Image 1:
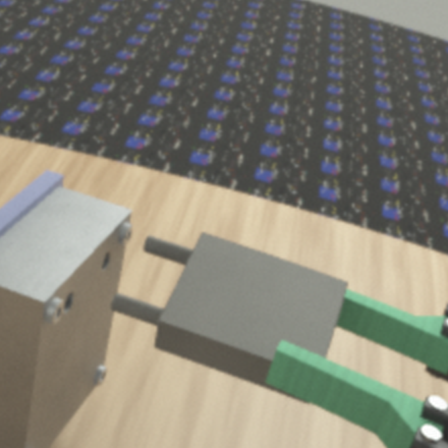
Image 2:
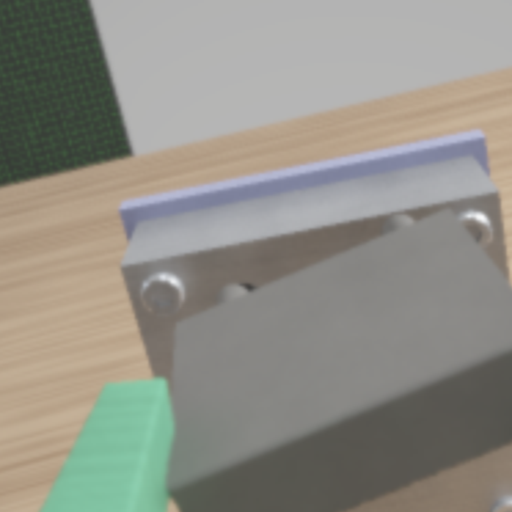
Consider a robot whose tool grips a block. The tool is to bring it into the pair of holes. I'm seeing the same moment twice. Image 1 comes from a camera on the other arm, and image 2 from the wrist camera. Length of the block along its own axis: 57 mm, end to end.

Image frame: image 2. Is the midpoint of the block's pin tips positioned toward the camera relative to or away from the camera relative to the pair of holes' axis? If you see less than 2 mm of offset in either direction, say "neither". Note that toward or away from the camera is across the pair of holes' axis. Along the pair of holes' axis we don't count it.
toward
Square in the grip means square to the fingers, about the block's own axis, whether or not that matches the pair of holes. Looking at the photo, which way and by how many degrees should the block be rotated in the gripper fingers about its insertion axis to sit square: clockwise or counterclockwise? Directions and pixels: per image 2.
clockwise, 17°
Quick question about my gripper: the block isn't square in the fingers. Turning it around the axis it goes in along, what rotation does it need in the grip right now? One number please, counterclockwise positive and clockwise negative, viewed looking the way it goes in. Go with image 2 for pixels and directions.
-17°
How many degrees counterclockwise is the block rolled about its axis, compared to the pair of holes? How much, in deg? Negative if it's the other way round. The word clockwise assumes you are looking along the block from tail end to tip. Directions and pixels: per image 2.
11
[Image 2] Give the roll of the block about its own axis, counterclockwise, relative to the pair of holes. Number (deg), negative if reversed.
11
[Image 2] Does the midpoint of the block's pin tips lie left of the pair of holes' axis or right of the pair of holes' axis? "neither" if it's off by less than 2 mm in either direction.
neither
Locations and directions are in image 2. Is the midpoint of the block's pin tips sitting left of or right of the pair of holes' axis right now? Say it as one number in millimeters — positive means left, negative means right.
1.0
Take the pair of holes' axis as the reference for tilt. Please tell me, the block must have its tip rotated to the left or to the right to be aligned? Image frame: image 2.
To the right.
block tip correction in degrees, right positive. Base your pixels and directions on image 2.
4
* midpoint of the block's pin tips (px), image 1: (129, 271)
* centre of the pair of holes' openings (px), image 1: (88, 280)
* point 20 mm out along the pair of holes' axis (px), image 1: (154, 304)
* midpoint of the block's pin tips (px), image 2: (315, 264)
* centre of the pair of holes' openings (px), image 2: (325, 286)
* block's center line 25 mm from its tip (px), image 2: (335, 328)
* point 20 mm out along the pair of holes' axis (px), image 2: (331, 335)
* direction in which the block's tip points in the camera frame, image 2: [-0.13, -0.43, 0.90]
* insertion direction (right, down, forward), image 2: [-0.07, -0.44, 0.90]
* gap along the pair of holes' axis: 11.4 mm
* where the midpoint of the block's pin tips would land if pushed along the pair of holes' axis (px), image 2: (312, 240)
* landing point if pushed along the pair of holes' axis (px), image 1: (91, 257)
